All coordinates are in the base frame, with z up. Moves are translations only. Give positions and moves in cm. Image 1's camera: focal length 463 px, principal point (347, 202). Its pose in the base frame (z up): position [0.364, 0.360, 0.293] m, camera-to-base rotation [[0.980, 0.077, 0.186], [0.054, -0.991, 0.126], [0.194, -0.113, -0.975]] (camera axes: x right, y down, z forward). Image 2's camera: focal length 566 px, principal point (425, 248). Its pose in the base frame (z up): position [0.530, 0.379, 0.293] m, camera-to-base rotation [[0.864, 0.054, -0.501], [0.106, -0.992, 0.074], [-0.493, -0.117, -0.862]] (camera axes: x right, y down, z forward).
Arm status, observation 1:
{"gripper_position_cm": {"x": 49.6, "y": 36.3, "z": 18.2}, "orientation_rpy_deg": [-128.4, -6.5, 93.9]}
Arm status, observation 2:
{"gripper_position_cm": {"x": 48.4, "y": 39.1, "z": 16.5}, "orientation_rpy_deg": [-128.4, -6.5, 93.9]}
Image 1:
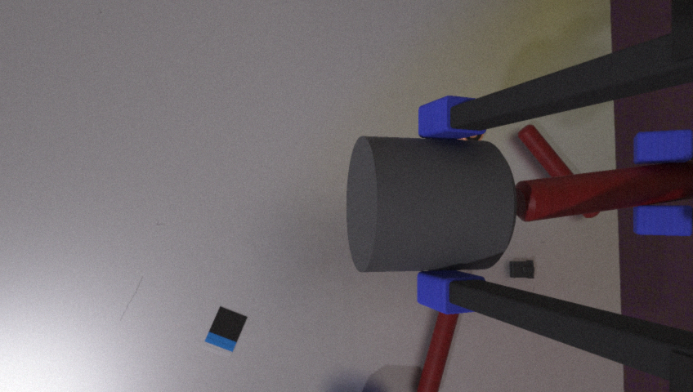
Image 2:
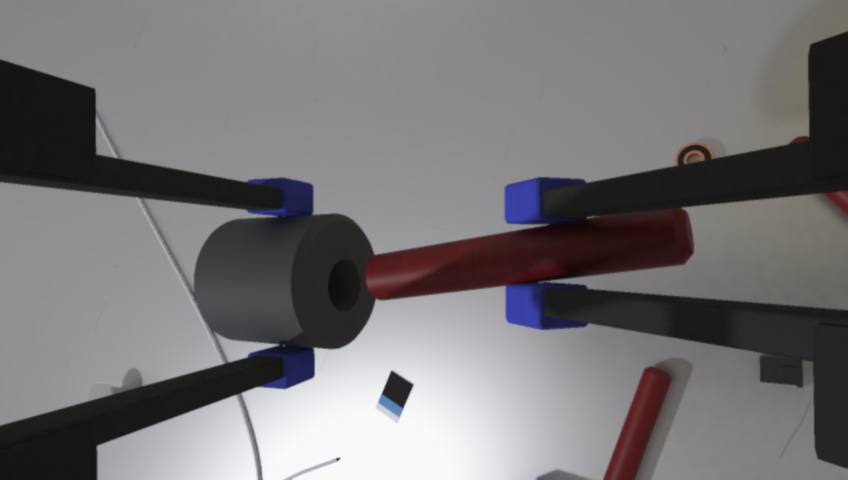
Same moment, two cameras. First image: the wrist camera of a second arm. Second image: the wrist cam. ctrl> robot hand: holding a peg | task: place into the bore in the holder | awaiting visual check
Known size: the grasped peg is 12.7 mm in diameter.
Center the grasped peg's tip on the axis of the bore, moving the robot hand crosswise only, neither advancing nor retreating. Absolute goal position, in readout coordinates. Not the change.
{"x": 48.4, "y": 38.9, "z": 16.4}

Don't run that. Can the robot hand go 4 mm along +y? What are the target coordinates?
{"x": 48.4, "y": 39.5, "z": 16.5}

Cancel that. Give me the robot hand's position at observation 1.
{"x": 49.6, "y": 36.3, "z": 18.2}
